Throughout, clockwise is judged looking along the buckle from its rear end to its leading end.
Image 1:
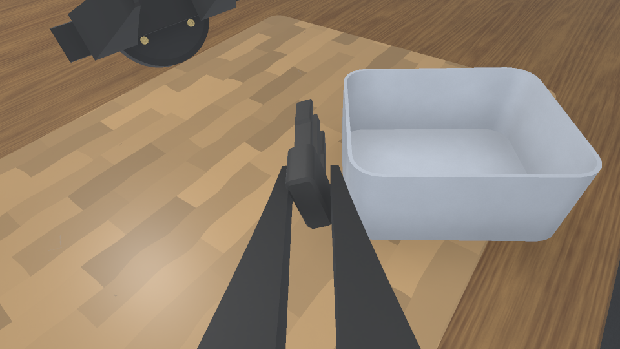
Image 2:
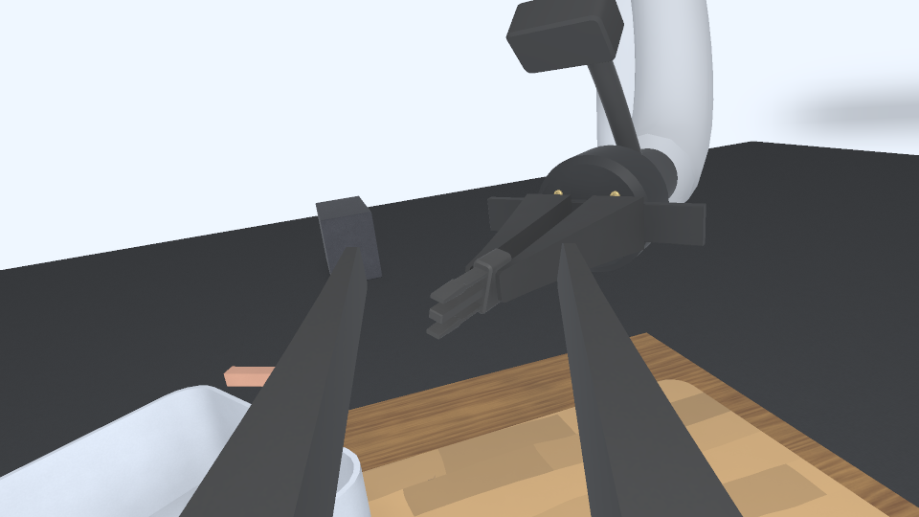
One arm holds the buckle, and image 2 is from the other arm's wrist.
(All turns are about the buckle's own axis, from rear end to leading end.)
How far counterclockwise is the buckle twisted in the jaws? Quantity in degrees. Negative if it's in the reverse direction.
17
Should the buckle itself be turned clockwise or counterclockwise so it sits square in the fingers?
clockwise
